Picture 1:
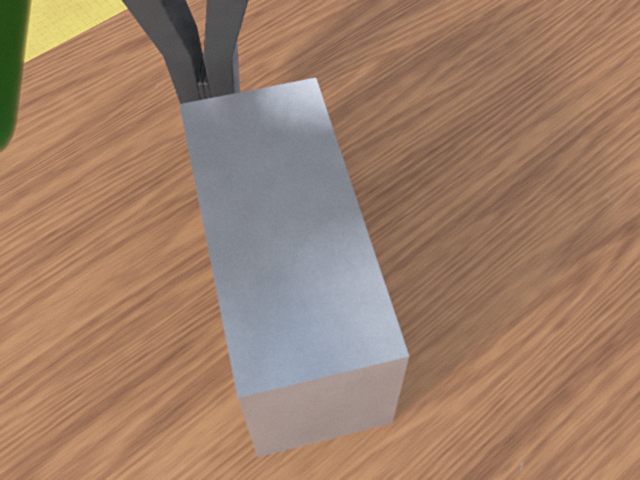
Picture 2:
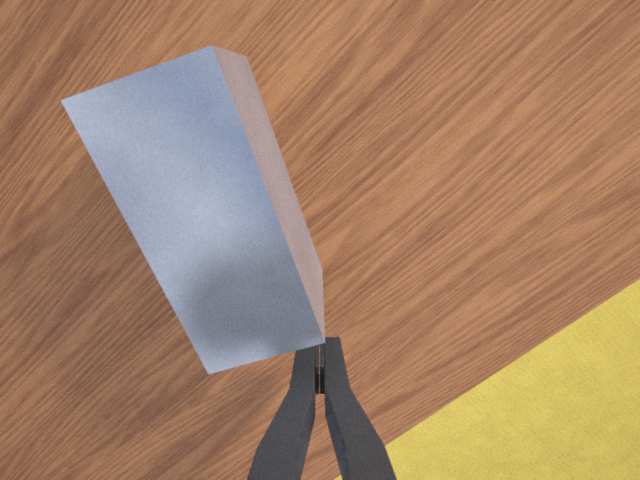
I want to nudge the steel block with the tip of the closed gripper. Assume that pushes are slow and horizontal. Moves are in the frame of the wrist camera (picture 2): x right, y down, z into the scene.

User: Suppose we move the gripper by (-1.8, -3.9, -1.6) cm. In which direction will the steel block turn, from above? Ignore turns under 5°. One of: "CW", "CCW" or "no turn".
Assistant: no turn
